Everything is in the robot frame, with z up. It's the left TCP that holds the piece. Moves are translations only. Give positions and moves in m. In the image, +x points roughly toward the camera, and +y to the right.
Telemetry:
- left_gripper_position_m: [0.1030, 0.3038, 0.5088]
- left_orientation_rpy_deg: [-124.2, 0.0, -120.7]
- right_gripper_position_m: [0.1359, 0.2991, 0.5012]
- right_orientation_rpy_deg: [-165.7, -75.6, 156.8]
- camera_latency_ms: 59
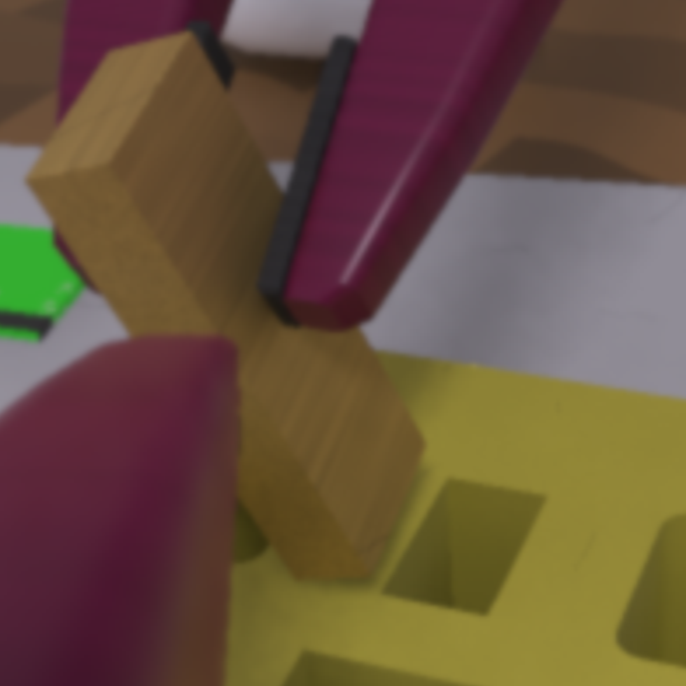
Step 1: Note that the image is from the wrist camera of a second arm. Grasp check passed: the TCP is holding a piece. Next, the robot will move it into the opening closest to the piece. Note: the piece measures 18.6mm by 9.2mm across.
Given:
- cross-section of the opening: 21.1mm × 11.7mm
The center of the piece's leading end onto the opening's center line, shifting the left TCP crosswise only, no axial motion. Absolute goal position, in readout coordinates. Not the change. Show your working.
Now at [0.1030, 0.3038, 0.5088]
Move by [0.0013, 0.0106, 0.0000]
x: 0.1030 + 0.0013 = 0.1043
y: 0.3038 + 0.0106 = 0.3144
z: 0.5088 + 0.0000 = 0.5088
Answer: [0.1043, 0.3144, 0.5088]
